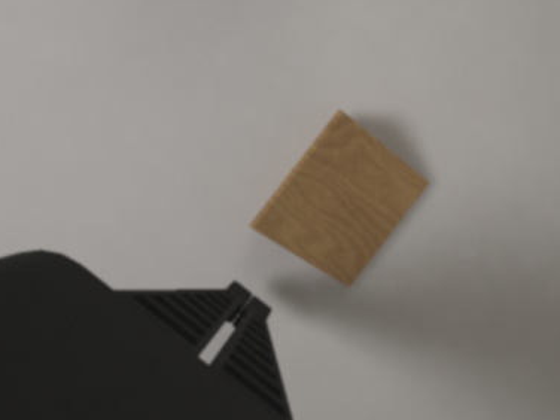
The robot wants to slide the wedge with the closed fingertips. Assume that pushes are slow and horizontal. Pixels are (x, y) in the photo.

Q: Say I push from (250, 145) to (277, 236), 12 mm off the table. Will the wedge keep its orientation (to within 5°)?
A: No.
